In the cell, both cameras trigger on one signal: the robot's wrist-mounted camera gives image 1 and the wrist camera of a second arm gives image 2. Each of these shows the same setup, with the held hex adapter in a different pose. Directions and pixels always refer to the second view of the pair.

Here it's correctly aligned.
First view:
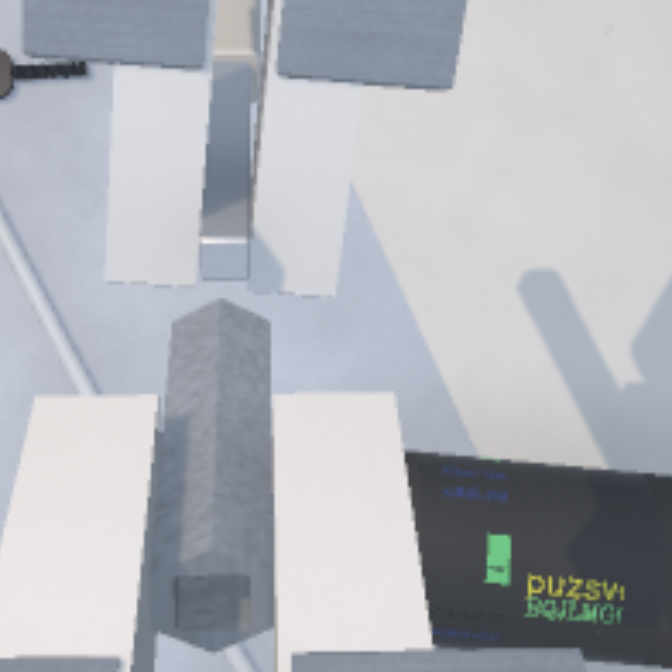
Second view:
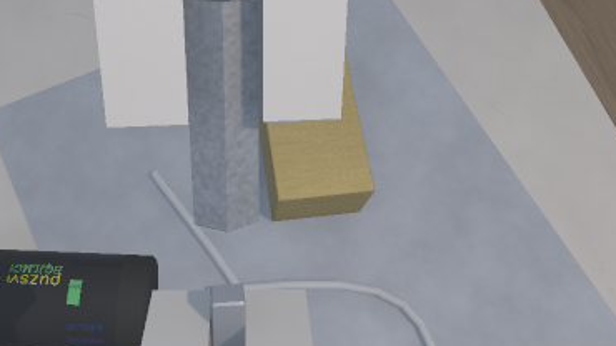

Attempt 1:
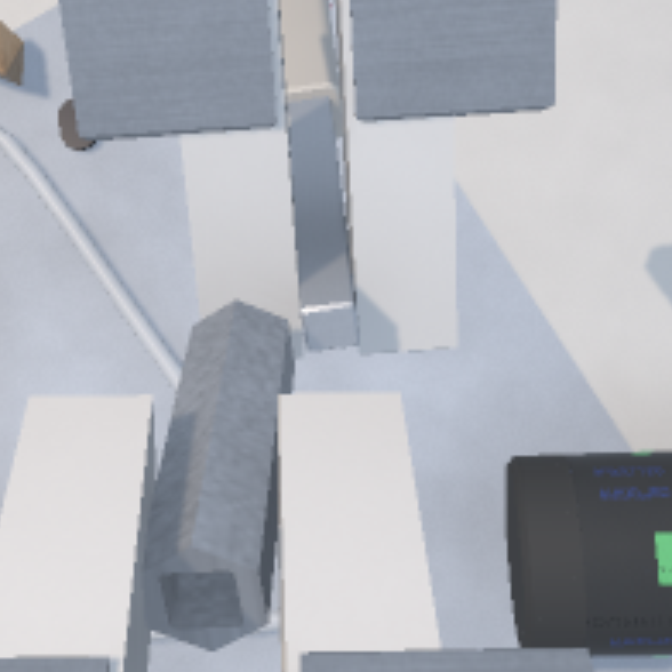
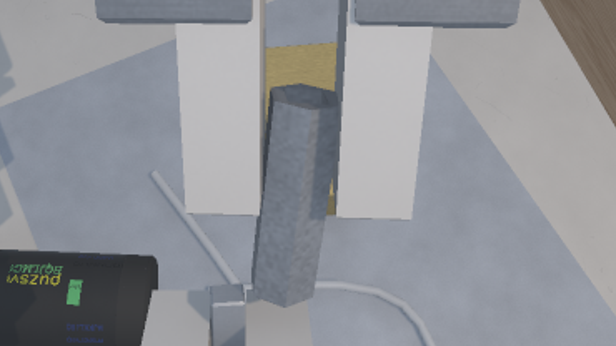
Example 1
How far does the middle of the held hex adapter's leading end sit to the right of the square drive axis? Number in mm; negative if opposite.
10
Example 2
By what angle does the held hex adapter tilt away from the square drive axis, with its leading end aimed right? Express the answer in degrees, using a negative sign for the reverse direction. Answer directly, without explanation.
-5.2
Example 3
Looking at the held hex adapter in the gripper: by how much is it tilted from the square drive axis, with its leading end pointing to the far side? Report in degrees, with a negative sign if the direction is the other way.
1.1
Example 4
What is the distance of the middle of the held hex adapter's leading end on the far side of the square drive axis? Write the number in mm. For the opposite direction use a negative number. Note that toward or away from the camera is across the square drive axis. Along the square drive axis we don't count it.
1
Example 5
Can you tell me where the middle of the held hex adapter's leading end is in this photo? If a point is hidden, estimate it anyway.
[281, 287]
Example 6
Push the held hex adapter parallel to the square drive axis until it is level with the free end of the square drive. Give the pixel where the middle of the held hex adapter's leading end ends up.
[281, 290]
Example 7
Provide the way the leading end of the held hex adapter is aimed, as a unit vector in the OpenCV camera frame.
[-0.09, 0.91, 0.41]
